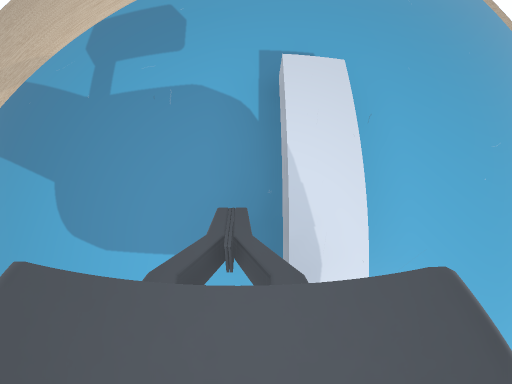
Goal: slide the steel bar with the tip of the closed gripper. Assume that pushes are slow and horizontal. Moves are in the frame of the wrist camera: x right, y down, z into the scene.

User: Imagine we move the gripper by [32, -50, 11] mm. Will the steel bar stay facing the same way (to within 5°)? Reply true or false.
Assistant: false

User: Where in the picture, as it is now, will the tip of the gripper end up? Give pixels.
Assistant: [300, 116]

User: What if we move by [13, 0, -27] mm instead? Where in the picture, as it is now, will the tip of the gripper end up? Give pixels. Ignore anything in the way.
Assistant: [264, 229]
